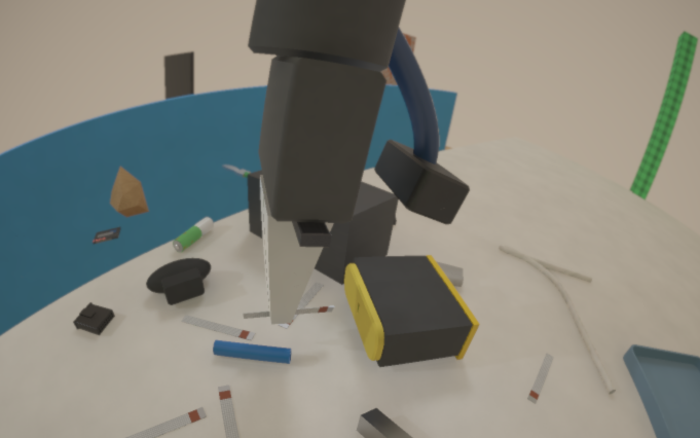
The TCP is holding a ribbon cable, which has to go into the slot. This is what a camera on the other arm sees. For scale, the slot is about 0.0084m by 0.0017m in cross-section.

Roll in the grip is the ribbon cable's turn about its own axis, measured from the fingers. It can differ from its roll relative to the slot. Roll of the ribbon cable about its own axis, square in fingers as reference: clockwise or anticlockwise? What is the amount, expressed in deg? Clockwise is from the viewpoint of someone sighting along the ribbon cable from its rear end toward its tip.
Hard to tell from this view: somewhere between 36.0° clockwise and 7.0° anticlockwise. A closer look or another angle would help.
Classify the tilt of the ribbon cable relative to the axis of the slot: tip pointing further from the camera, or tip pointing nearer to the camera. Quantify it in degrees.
Further, 4.8°
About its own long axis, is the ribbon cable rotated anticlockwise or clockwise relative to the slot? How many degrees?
Unclear from this view: somewhere between 35.0° clockwise and 8.0° anticlockwise. I'd look again from closer, or from another side.
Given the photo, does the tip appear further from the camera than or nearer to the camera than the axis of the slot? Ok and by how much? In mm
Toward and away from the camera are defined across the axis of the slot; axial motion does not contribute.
Can't tell exactly from this view: probably between 10.0 mm nearer and 2.0 mm further. I'd look again from closer, or from another side.
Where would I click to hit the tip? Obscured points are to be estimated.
(333, 308)
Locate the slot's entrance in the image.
(358, 308)
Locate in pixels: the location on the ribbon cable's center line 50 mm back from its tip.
(257, 314)
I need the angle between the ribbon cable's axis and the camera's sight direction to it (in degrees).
73.6°
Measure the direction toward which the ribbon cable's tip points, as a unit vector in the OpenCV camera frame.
[0.94, -0.08, 0.35]
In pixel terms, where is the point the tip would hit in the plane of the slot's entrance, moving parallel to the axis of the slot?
(359, 306)
